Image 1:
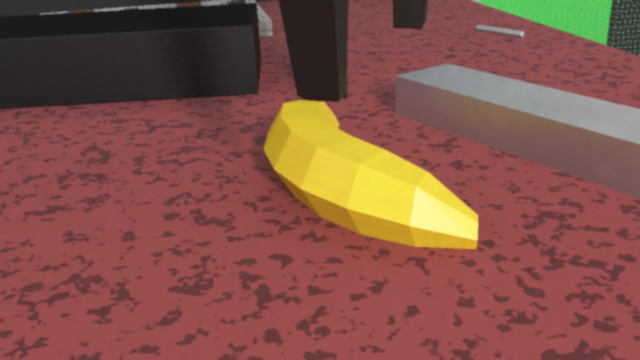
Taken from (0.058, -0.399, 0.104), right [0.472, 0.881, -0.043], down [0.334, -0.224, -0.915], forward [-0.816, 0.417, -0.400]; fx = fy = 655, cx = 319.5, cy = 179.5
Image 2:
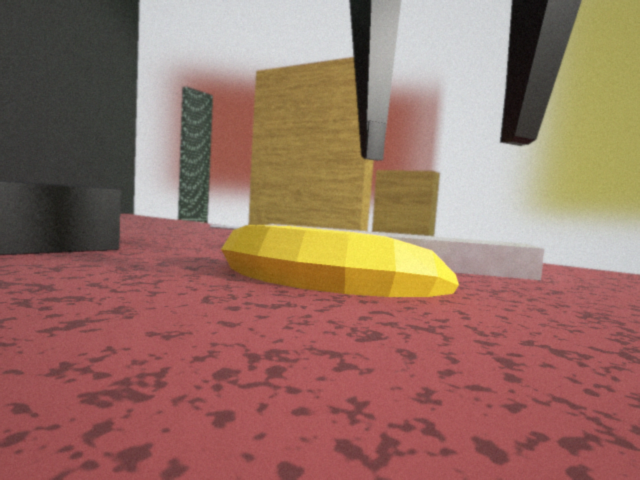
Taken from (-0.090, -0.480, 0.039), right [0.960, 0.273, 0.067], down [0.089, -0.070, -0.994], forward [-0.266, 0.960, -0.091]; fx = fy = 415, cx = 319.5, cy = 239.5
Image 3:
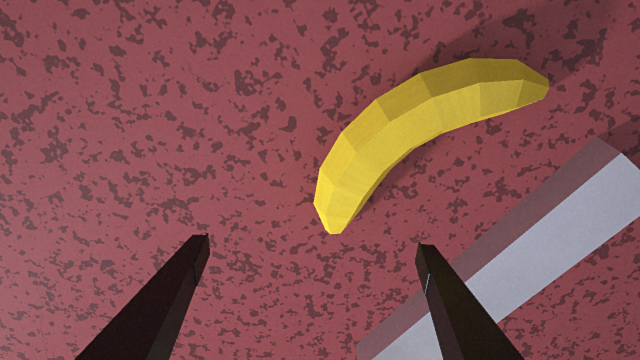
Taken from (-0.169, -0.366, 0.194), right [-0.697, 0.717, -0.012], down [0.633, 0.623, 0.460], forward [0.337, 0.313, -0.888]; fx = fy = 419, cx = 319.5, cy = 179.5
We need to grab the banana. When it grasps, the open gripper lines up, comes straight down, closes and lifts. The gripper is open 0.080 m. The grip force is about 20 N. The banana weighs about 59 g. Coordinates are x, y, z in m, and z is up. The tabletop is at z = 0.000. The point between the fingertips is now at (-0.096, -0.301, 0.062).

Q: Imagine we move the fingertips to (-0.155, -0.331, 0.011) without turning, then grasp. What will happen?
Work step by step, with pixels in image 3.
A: Open fingertips: (267, 50) and (455, 59)
Their height above the table: 0.011 m
Way in: a finger hits the banana at (474, 76).
Answer: A finger hits the banana on the way in.

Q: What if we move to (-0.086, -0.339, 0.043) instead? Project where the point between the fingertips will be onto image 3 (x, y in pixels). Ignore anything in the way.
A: (230, 179)

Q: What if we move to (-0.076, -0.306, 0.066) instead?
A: (269, 276)

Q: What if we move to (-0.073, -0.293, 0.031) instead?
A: (293, 244)

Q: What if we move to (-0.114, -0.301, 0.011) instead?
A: (342, 162)

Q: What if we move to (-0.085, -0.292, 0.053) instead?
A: (310, 262)

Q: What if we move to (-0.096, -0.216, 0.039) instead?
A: (437, 317)
